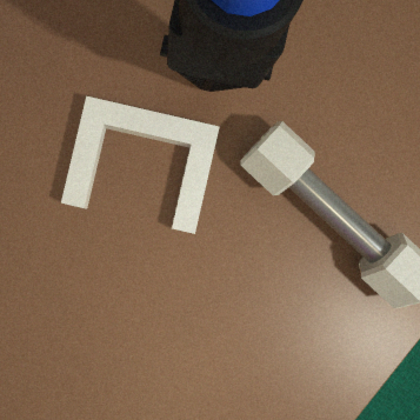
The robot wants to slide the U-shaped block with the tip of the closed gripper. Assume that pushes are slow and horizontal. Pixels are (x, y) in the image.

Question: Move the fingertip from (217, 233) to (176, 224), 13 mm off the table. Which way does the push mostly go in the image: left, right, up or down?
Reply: left

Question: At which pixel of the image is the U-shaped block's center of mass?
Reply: (143, 154)

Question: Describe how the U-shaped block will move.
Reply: It slides, and turns clockwise by about 10° (seen from above).
